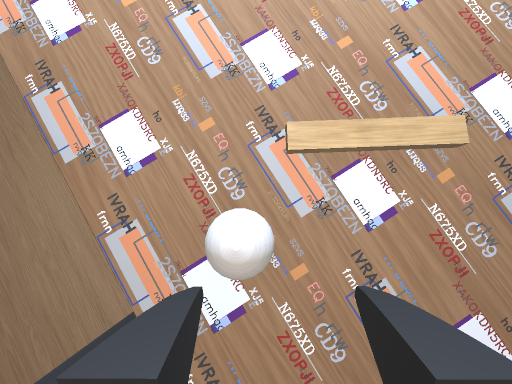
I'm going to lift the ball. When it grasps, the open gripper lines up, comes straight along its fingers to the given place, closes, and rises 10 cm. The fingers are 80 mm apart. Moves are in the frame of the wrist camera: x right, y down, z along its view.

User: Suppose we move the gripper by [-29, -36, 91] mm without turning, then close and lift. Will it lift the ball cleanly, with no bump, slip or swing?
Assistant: No

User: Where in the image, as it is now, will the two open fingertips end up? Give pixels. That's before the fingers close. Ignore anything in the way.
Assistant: [195, 208] and [280, 208]

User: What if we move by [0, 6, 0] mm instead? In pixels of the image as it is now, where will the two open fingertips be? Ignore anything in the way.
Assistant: [202, 302] and [355, 302]

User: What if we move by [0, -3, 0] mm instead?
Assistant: [202, 285] and [355, 284]

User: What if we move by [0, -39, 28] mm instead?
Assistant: [213, 211] and [336, 210]

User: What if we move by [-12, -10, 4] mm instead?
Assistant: [183, 269] and [330, 268]

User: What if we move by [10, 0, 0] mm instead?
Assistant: [221, 291] and [373, 291]

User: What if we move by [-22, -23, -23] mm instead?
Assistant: [139, 261] and [327, 260]

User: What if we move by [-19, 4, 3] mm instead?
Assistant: [168, 296] and [317, 295]

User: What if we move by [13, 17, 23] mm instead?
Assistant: [232, 302] and [359, 301]
